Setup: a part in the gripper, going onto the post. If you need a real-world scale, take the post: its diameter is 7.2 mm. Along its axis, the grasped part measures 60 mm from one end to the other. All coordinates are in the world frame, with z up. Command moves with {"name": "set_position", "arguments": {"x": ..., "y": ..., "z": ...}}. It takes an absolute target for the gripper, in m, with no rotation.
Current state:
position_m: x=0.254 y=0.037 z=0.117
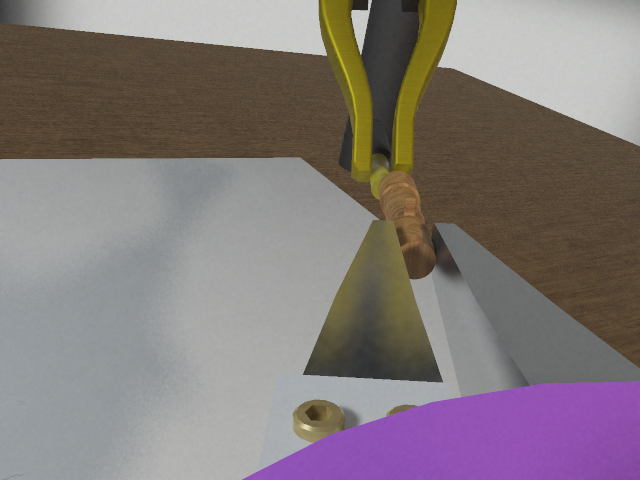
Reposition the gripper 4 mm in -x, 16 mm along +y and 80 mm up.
{"name": "set_position", "arguments": {"x": 0.250, "y": 0.053, "z": 0.197}}
